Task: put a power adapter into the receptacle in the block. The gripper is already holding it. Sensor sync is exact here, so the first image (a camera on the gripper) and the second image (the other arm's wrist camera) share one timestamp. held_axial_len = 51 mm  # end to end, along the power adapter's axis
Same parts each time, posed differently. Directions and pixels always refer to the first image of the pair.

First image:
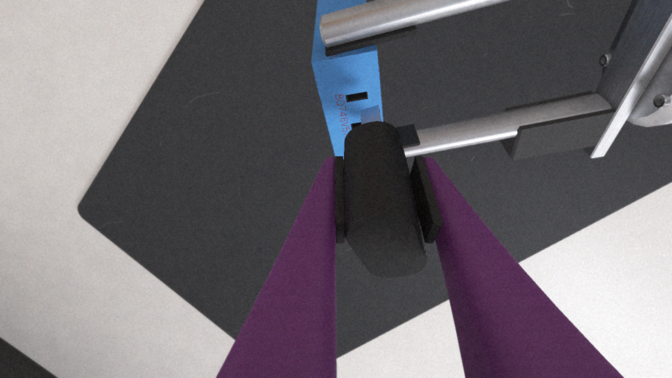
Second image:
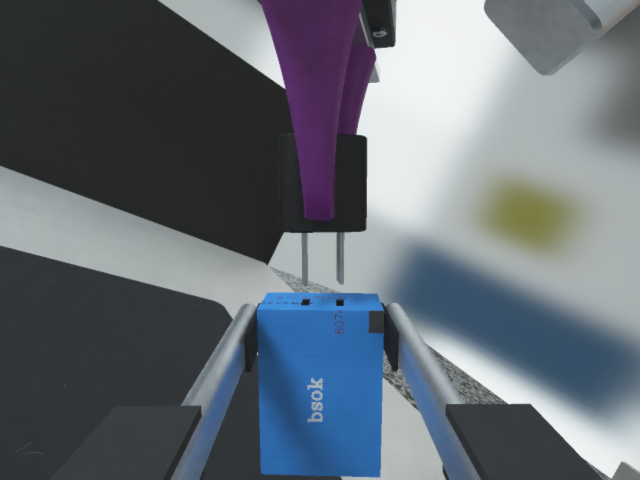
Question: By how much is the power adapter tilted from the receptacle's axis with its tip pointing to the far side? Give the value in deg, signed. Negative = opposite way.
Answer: 0
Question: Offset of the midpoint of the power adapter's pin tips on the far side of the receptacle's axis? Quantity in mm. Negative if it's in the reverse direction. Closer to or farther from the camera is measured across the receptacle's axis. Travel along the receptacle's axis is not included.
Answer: 0
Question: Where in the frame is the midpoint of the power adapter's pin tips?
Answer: (374, 123)
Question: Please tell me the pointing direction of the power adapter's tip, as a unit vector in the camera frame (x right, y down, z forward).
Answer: [0.03, -0.76, 0.65]

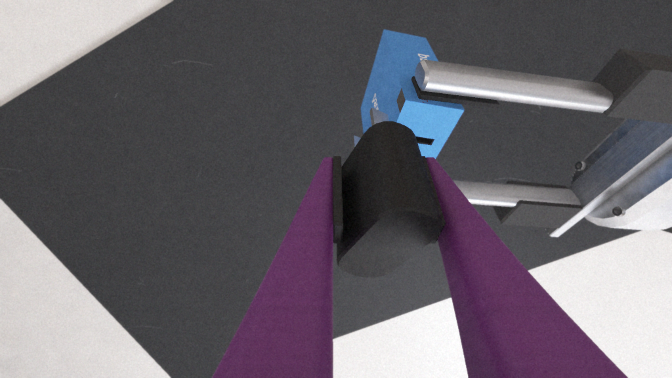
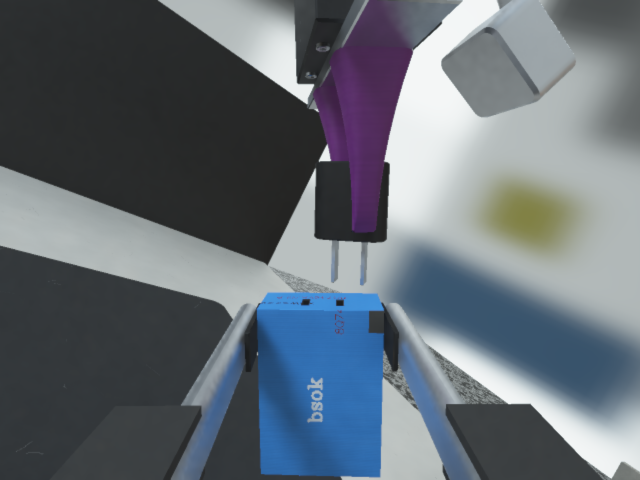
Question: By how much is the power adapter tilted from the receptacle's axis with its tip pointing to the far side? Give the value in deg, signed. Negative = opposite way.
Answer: 2
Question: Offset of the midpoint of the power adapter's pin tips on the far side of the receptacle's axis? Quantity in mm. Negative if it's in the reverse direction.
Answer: -20
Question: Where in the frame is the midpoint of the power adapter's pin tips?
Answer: (369, 126)
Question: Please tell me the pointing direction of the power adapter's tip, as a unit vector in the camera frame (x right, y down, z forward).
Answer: [0.01, -0.72, 0.69]
